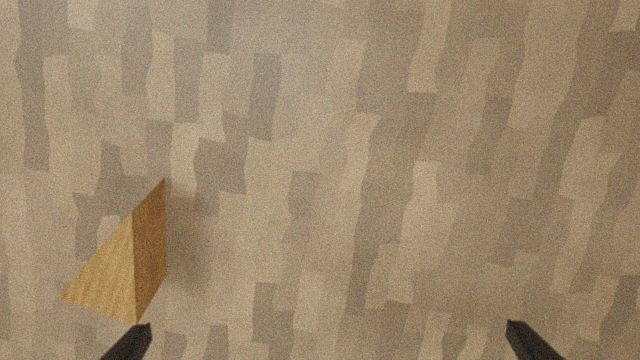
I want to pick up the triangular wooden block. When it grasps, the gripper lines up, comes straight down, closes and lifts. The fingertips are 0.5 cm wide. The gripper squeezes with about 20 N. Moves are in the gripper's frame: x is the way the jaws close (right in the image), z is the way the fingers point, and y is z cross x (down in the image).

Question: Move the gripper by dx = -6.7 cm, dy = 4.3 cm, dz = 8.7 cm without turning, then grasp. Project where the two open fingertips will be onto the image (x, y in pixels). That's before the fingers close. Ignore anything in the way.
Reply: (80, 294) and (280, 292)

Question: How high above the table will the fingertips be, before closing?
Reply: 1.0 cm

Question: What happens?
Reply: A finger catches its edge, and pushes it aside.

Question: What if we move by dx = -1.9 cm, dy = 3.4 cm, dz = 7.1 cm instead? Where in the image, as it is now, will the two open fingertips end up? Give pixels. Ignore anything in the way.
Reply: (172, 295) and (391, 292)

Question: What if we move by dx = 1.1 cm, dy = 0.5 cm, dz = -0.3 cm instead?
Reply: (194, 353) and (551, 350)

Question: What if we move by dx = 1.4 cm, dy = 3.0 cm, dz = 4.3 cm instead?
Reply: (240, 327) and (495, 325)

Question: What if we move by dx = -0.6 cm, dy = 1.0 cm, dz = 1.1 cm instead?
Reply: (146, 336) and (467, 333)

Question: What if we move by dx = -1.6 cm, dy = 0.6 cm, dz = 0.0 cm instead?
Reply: (94, 349) and (442, 346)
